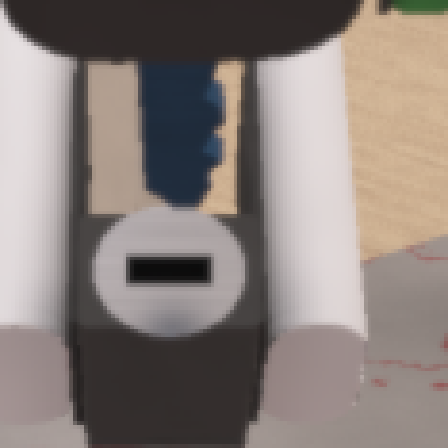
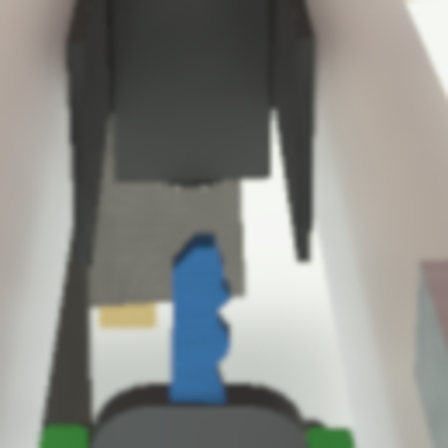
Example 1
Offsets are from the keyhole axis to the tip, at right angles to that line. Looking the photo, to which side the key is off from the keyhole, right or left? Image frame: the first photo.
Right
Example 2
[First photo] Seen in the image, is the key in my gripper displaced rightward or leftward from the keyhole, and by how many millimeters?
Rightward, 1.1 mm
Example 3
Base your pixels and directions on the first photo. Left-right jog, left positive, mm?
1.1 mm
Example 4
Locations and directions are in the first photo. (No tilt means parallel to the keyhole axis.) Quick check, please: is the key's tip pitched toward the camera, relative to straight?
No
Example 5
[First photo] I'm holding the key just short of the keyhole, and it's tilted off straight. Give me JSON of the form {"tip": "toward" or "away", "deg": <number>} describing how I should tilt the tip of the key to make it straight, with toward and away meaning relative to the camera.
{"tip": "toward", "deg": 1.8}
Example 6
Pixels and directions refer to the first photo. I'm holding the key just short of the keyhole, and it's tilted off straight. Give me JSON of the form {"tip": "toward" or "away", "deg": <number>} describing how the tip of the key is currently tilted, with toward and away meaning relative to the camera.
{"tip": "away", "deg": 1.8}
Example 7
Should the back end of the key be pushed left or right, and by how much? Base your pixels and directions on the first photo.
Right, 1.8°
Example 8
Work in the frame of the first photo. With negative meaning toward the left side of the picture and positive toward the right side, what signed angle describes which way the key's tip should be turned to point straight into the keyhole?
-1.8°
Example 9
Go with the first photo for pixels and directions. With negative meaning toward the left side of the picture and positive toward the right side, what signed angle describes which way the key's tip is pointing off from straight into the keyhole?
+1.8°
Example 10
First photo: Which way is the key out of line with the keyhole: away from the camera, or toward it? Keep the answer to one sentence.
It is out of line away from the camera.
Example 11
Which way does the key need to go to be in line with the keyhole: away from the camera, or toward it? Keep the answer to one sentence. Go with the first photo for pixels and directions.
It needs to go toward the camera.
